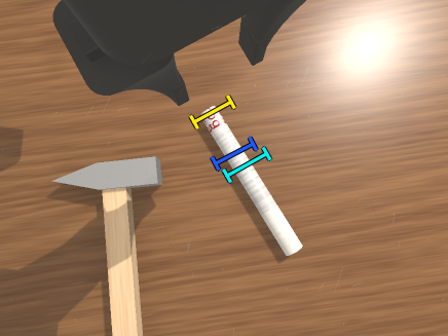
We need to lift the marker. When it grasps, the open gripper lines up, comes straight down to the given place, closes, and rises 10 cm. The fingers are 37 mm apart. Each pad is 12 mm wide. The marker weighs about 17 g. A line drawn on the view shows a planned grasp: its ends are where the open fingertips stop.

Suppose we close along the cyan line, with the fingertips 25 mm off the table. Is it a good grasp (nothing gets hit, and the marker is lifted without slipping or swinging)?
No
